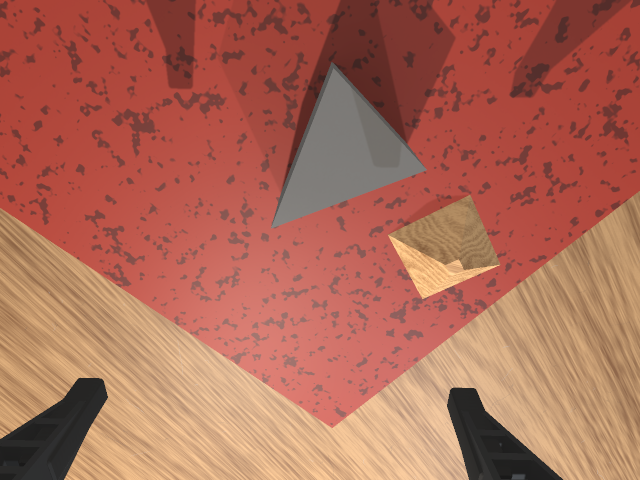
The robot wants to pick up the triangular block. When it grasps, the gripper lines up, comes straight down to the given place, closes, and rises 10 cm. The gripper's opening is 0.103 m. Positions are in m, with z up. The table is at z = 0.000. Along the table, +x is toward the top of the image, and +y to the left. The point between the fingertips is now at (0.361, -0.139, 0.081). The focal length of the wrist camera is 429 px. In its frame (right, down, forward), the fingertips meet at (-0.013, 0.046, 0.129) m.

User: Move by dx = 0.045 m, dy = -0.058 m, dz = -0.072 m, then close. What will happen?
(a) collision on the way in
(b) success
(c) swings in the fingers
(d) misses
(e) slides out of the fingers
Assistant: a

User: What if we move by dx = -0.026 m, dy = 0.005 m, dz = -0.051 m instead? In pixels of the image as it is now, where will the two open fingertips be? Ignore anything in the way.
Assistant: (162, 345) and (399, 351)

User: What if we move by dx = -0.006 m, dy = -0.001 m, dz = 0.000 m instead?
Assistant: (112, 402) and (447, 411)
